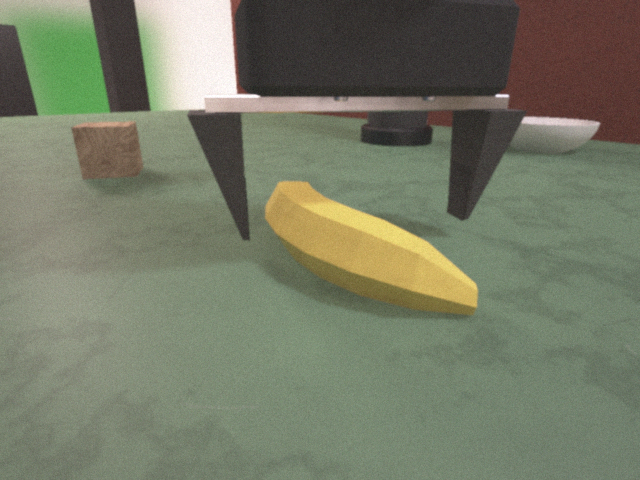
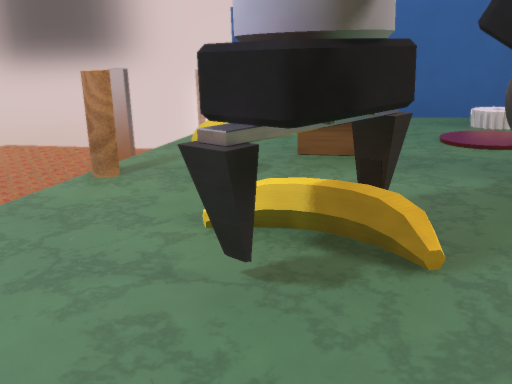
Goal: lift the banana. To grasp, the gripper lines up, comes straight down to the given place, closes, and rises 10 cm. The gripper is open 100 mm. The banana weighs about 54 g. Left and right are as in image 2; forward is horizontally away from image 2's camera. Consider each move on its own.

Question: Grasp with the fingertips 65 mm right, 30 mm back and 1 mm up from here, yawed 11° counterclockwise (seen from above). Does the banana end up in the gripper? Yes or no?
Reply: No

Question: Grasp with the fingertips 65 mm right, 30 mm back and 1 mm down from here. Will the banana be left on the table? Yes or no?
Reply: Yes

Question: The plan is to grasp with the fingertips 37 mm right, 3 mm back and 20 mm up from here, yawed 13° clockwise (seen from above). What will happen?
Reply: The fingers miss it, and close on air.

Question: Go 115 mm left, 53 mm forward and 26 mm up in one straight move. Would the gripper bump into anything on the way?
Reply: No.

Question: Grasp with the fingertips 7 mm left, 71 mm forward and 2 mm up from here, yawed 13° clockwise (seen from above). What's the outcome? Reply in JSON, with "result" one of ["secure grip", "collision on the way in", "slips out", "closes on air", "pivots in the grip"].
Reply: {"result": "collision on the way in"}

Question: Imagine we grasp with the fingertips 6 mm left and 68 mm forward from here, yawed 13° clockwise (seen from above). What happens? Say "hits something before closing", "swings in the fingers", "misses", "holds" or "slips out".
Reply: hits something before closing

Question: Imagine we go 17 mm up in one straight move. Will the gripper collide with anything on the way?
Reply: No.

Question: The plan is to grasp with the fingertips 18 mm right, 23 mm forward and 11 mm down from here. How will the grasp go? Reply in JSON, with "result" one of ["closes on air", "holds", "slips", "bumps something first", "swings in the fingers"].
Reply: {"result": "bumps something first"}
